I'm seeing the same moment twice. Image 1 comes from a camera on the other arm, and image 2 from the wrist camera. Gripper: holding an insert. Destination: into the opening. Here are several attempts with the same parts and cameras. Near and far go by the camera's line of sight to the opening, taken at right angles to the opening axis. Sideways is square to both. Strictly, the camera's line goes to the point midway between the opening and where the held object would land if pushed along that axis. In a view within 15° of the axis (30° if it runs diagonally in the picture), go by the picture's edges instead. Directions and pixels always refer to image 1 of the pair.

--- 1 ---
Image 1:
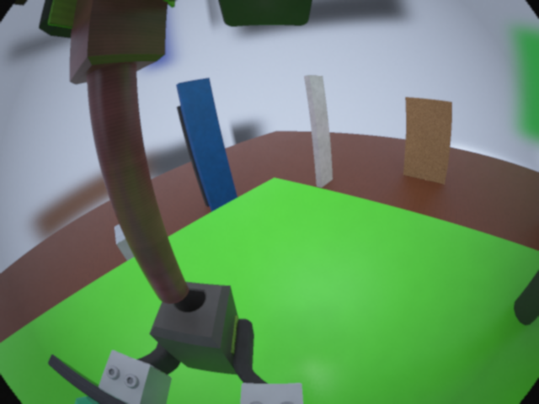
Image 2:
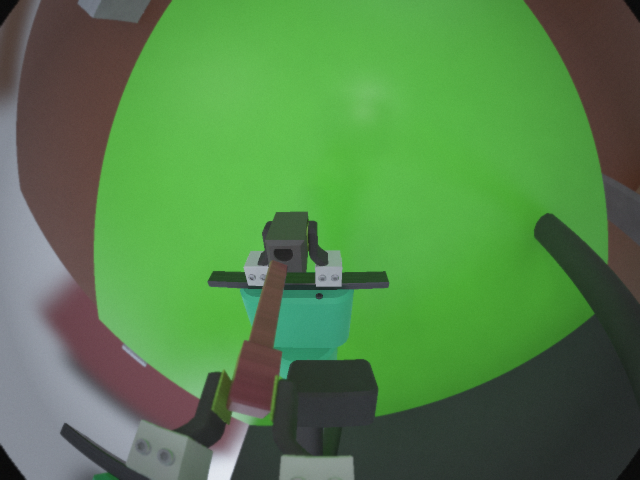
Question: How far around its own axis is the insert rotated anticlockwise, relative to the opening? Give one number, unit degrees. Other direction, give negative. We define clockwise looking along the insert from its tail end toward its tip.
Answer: -25
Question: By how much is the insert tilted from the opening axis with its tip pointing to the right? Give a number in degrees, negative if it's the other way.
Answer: 0
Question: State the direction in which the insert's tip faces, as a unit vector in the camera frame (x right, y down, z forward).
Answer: [0.00, 0.88, 0.47]
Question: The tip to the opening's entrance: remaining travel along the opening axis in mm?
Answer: 7 mm

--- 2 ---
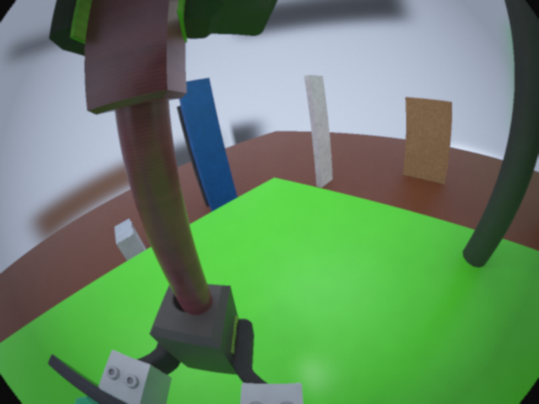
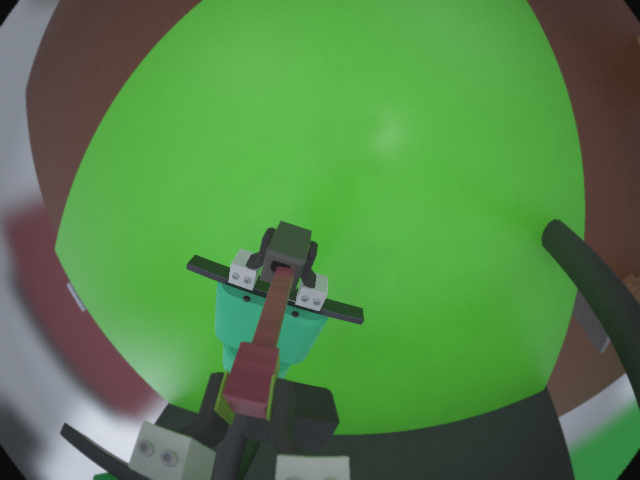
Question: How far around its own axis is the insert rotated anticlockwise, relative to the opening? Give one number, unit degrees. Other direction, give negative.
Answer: 12
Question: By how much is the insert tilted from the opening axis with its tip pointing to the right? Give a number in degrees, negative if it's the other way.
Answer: 0
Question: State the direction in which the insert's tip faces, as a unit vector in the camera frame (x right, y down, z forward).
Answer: [0.00, 0.88, 0.47]
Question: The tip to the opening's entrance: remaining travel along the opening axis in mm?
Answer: 0 mm

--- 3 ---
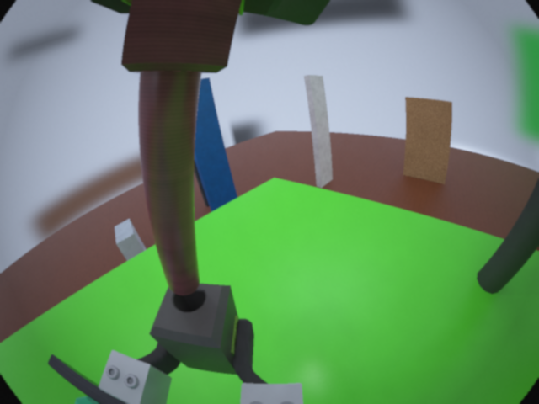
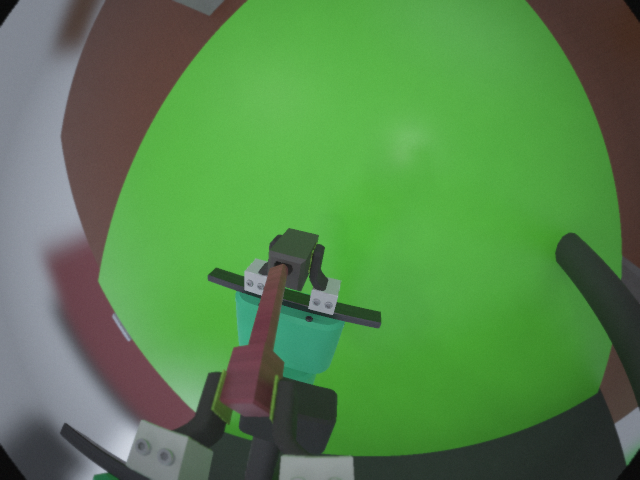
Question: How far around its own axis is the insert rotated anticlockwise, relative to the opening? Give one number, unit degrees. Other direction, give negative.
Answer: 31
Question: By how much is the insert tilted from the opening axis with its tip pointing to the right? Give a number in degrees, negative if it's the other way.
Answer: -6
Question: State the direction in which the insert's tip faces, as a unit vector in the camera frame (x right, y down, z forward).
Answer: [-0.19, 0.83, 0.52]
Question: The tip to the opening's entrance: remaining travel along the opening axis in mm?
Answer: 5 mm

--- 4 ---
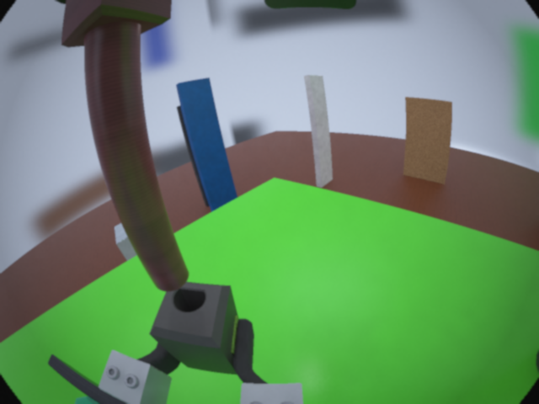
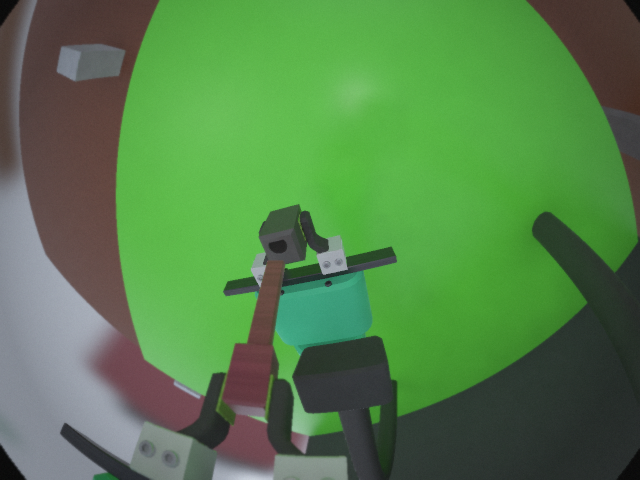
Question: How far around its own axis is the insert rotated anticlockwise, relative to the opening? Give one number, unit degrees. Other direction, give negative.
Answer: -14
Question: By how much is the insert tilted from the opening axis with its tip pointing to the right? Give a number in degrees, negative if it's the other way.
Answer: 1
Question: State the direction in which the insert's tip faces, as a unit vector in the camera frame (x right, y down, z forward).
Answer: [0.00, 0.86, 0.51]
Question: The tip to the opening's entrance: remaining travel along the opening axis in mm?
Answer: 13 mm

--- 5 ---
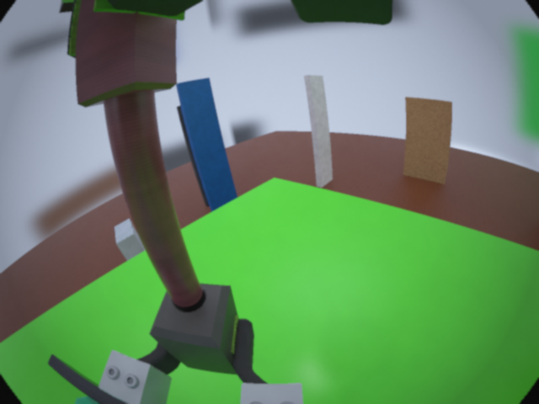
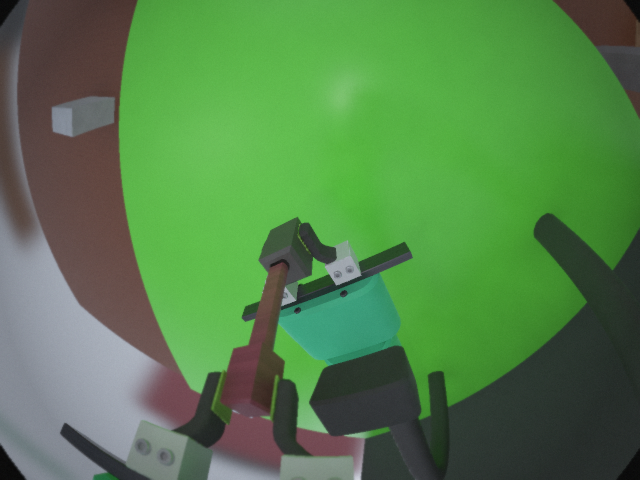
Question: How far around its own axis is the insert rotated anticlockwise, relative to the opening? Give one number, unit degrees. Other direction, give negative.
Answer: 0
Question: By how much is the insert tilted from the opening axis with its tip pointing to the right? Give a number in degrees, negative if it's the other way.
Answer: 1
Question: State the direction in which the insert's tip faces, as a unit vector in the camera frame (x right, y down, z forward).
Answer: [0.01, 0.88, 0.48]
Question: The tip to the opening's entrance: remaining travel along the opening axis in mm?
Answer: 2 mm
